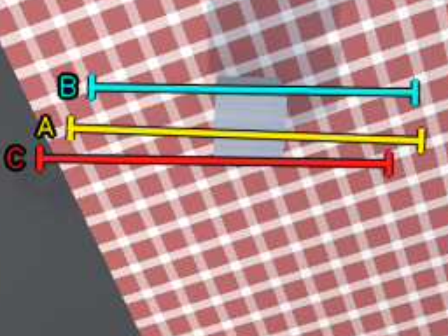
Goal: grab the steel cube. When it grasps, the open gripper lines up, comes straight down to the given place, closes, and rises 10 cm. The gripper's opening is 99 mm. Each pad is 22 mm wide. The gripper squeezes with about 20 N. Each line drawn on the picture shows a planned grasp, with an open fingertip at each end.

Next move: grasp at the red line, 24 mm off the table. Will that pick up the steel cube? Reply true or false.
false
